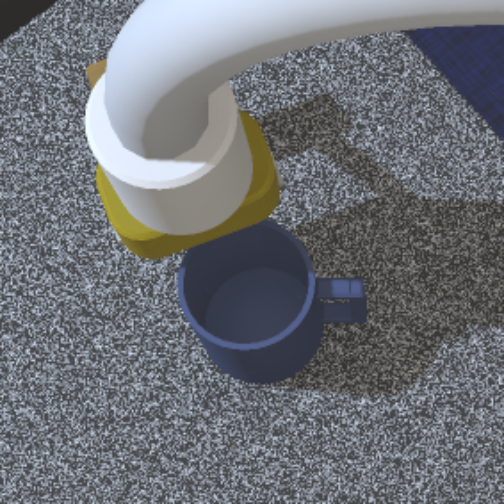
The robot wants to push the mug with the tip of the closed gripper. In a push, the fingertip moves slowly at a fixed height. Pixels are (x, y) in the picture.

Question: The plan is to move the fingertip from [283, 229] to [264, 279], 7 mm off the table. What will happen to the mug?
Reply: It slides, and turns counterclockwise by about 25° (seen from above).
